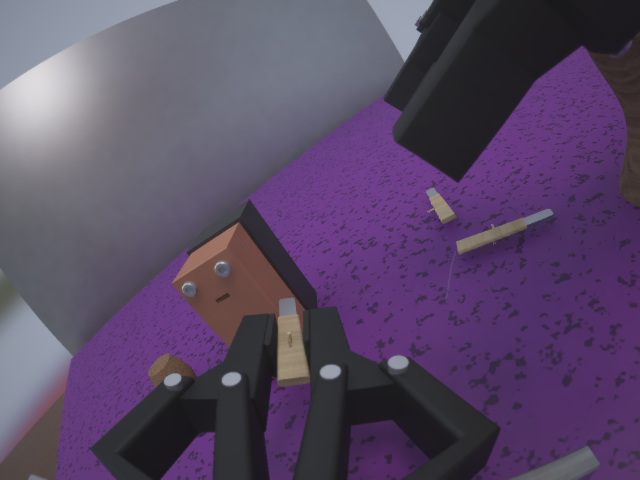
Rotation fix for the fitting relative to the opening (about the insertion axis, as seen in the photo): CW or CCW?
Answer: CCW
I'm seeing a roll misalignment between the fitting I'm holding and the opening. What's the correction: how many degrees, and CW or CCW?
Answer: 26° CCW
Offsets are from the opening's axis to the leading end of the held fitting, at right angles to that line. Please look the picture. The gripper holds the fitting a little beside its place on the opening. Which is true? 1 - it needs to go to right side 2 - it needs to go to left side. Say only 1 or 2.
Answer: 2
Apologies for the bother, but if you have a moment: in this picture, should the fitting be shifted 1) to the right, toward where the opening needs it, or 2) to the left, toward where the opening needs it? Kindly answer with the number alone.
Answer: 2
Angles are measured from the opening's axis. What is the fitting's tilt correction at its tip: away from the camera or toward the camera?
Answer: The tip needs 6° toward the camera.
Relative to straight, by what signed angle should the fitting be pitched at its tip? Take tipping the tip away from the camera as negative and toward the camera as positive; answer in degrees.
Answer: +6°
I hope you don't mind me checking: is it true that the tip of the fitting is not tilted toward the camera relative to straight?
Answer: Yes
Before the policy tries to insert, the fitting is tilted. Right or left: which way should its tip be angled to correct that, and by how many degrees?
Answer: Right, 3 degrees
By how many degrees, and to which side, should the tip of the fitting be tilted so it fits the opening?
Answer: 3° to the right
